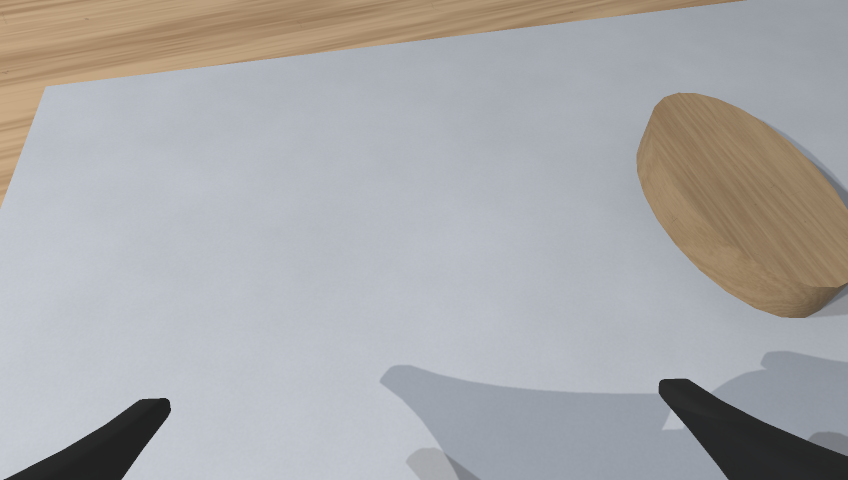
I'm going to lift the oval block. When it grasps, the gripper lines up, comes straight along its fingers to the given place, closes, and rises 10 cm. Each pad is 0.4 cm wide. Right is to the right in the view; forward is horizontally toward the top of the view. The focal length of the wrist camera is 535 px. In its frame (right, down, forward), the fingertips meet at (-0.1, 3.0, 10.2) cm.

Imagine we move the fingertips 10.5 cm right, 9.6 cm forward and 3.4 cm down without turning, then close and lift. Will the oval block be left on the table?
No
